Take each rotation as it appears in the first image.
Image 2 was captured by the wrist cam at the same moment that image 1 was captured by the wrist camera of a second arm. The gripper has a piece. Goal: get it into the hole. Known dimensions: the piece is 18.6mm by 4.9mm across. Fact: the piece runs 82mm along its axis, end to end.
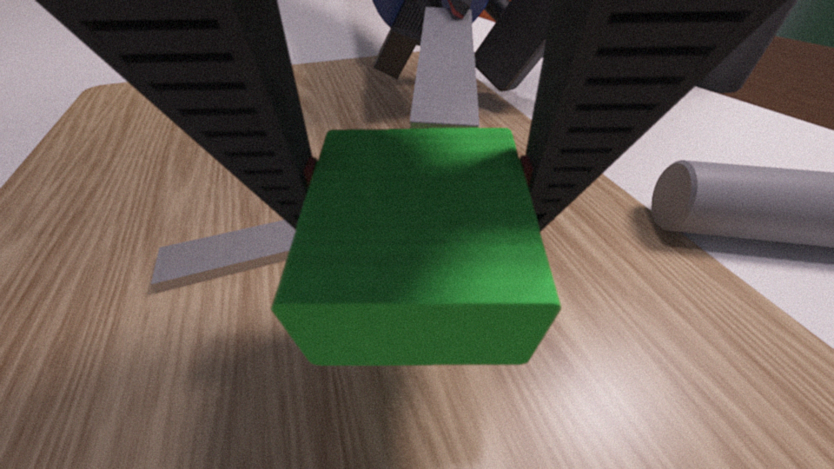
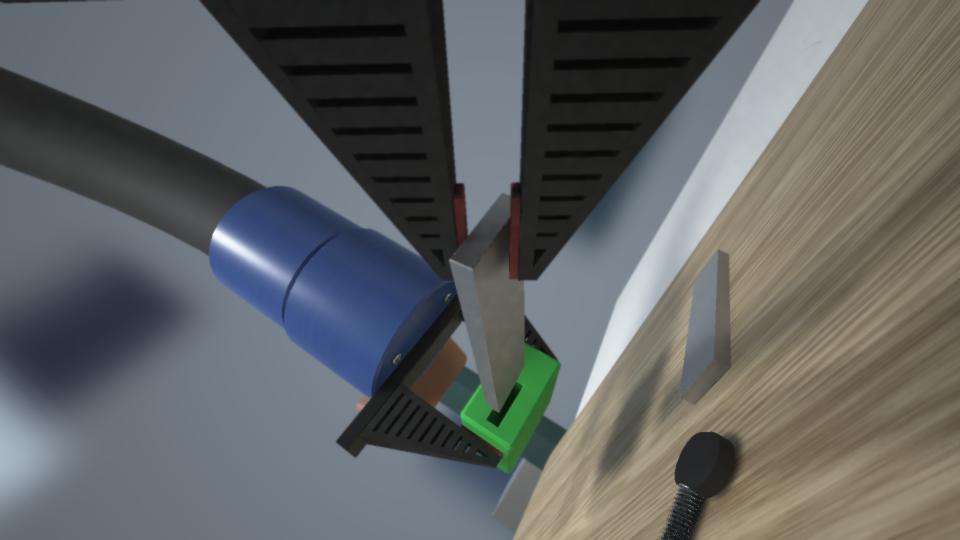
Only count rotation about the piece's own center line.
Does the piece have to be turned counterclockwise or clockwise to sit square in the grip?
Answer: clockwise
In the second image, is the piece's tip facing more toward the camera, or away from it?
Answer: away
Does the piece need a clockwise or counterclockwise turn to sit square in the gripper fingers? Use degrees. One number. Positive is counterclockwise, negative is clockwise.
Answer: -30
